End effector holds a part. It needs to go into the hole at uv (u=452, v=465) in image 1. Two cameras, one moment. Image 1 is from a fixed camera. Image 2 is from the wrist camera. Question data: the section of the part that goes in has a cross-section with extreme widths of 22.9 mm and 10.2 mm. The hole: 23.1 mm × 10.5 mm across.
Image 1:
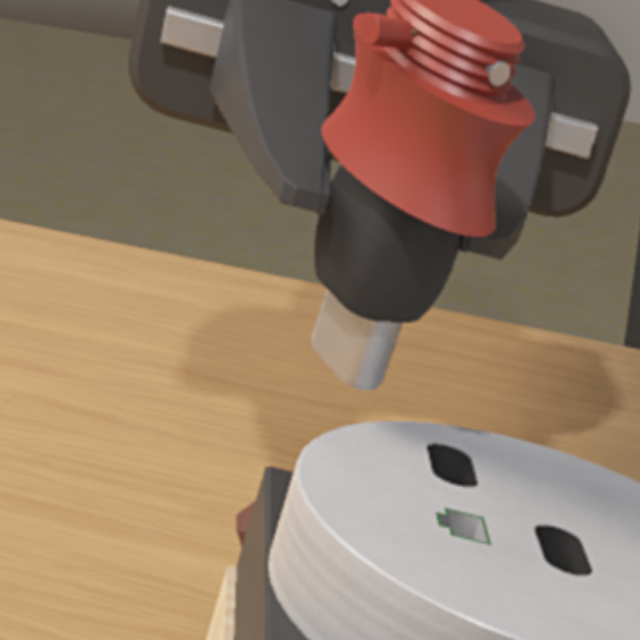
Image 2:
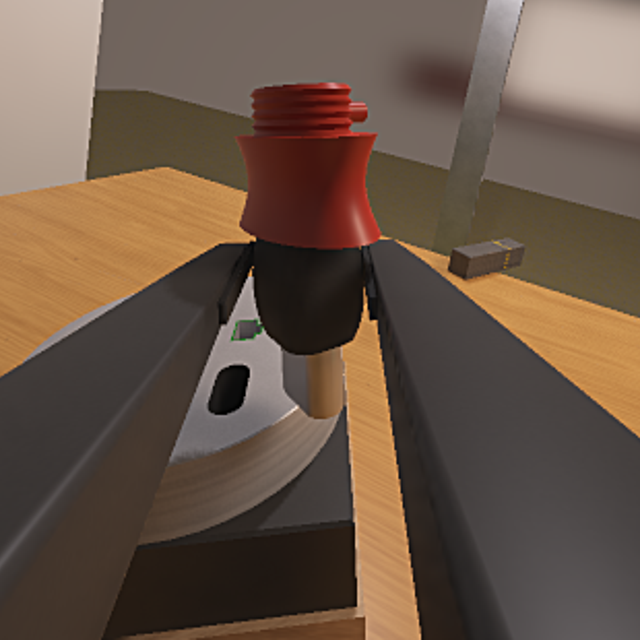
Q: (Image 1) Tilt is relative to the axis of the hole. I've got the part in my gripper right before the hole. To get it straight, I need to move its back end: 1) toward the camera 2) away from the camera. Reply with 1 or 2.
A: 2
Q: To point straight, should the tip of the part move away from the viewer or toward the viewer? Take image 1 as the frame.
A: toward
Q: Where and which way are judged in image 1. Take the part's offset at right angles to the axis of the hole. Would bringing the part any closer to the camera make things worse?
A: No
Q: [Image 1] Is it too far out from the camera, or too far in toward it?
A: Too far out from the camera, 15.1 mm.
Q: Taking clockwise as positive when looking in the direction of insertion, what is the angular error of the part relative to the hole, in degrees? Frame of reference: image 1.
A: -29°
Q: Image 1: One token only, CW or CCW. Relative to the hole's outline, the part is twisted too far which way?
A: CCW
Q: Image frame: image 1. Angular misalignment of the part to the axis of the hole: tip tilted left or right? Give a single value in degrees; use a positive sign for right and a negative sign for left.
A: -1
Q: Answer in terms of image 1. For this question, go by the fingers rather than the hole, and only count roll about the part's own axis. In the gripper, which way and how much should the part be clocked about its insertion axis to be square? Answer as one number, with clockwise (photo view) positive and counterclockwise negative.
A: 30°
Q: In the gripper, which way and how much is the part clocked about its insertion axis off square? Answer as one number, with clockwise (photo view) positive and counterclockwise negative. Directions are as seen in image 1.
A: -30°
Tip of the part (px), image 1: [345, 364]
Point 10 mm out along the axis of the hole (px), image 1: [465, 423]
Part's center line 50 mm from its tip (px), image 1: [412, 158]
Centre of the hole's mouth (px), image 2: [229, 387]
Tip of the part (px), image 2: [312, 397]
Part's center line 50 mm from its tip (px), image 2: [304, 211]
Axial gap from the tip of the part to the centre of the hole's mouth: 9.5 mm
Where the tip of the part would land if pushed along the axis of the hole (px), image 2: [314, 428]
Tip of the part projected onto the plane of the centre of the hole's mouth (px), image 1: [333, 403]
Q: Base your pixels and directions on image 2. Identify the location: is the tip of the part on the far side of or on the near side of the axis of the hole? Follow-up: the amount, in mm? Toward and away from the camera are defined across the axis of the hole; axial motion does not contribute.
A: Near side, 23.4 mm
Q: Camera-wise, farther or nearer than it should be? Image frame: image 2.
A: Nearer
